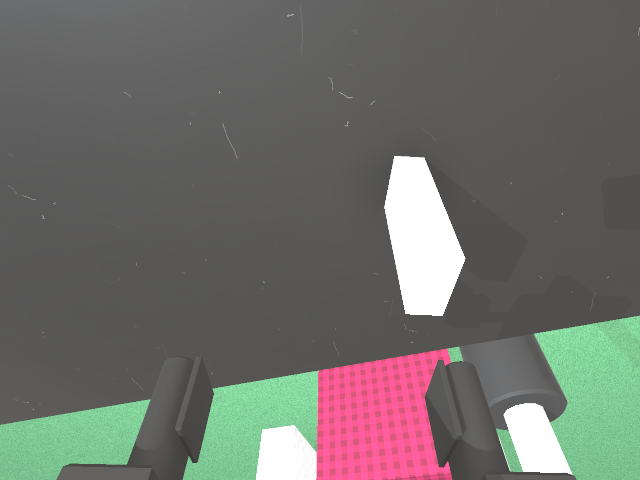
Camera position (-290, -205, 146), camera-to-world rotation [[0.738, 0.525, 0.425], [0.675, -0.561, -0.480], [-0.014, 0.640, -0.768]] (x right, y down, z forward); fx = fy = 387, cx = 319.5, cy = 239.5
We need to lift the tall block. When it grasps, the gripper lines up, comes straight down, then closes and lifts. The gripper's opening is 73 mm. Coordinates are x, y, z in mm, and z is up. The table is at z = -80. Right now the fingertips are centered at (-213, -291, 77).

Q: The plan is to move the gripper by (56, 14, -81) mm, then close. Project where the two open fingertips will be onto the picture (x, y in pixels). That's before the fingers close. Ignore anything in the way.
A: (348, 265) and (485, 267)

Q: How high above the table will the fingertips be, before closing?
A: 75 mm

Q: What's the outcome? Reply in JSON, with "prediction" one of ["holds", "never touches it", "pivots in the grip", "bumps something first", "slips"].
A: {"prediction": "holds"}
